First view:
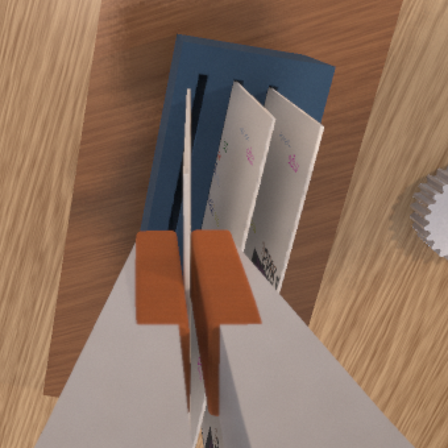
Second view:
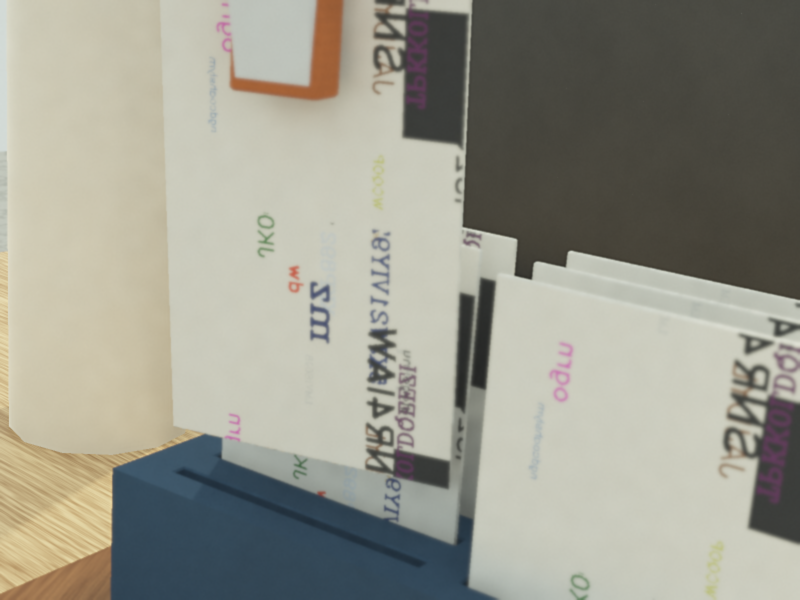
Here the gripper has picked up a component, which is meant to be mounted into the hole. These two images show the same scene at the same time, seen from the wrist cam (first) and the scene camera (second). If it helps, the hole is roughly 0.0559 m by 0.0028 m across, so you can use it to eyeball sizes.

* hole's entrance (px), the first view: (186, 158)
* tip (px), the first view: (189, 174)
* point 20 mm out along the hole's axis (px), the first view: (191, 177)
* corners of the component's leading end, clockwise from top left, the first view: (187, 93), (190, 93), (190, 251), (188, 251)
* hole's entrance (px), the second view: (293, 513)
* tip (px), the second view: (306, 456)
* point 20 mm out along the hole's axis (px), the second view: (299, 407)
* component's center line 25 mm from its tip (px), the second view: (306, 321)
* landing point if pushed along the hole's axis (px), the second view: (303, 516)
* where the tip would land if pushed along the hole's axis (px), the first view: (186, 164)

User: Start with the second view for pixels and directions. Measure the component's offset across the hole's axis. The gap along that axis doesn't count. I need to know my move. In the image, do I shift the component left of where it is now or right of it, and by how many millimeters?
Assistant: Left of it, 1.7 mm

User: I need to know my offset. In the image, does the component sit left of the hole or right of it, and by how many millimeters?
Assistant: Right of it, 1.7 mm

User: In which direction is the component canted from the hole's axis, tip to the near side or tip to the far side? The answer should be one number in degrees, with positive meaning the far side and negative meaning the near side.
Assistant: 4

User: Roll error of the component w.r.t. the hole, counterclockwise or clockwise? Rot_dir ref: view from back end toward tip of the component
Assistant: counterclockwise

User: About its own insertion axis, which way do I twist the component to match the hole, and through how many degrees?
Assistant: Clockwise, through 11 degrees.

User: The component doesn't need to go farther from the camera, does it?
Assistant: Yes, it does.

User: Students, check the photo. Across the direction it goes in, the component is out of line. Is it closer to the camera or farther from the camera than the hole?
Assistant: Closer

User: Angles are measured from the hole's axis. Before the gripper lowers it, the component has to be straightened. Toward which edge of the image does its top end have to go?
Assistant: Right

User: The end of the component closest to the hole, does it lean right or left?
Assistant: It leans right.
